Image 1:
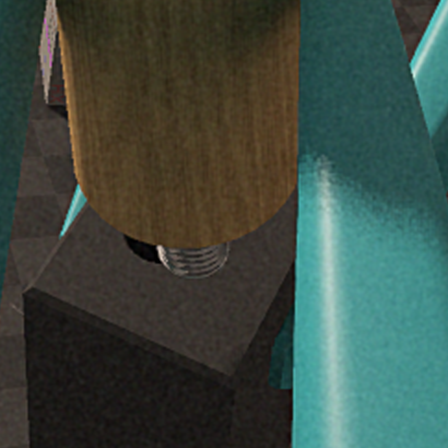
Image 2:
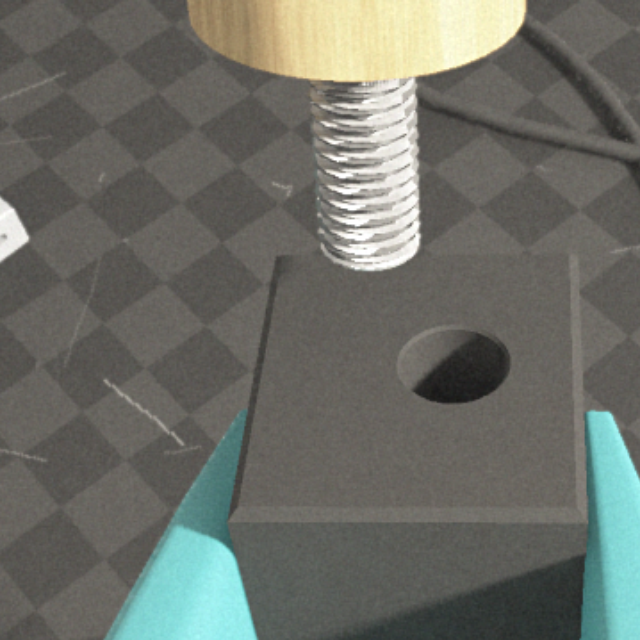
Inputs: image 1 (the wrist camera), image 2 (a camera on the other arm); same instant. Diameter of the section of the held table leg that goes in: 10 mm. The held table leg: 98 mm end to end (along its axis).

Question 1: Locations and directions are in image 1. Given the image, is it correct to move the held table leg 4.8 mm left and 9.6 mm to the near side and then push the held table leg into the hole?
No. That move goes the wrong way. Tilt the held table leg's rear end 5° right and 6° to the far side, pivoting on its tip. Move the held table leg 4.8 mm left and 9.6 mm to the far side. Then slide it straight in.
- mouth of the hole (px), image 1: [161, 232]
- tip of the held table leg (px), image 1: [194, 249]
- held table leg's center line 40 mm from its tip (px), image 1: [183, 67]
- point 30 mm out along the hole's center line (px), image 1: [170, 92]
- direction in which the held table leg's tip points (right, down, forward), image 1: [0.03, 0.69, 0.72]
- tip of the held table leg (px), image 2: [369, 246]
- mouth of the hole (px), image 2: [453, 363]
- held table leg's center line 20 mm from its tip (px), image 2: [360, 49]
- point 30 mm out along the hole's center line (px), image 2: [439, 100]
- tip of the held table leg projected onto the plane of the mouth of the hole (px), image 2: [377, 316]
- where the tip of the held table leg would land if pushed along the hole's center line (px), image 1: [190, 289]

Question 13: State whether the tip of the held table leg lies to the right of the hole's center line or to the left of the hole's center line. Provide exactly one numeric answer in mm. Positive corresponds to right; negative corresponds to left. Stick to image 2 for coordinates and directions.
-7.3
